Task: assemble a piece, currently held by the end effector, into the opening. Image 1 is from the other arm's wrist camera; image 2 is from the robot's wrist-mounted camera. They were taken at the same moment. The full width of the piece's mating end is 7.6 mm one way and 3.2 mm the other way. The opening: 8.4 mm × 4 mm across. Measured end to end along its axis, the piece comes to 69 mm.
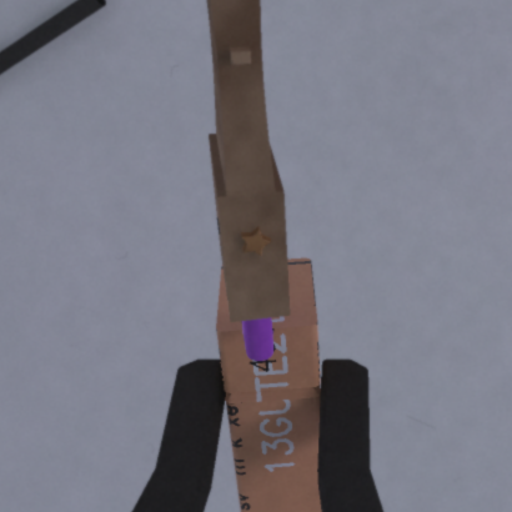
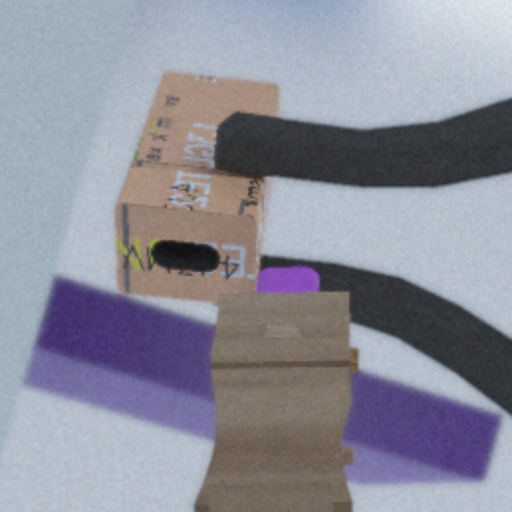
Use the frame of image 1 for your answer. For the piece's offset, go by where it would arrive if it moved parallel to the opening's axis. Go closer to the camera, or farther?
Farther.

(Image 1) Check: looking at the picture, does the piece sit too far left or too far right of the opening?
Too far left

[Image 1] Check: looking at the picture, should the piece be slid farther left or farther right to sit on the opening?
Farther right

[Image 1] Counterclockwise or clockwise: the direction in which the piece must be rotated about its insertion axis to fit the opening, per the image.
clockwise

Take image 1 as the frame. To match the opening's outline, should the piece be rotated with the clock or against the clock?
with

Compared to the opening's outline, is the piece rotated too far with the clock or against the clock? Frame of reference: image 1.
against

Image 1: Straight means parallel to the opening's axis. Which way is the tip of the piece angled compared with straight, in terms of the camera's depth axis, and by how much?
Away from the camera, 2°

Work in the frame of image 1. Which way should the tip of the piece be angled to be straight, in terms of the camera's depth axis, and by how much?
Toward the camera, 2°

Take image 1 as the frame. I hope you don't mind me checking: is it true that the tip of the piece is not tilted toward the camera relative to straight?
Yes
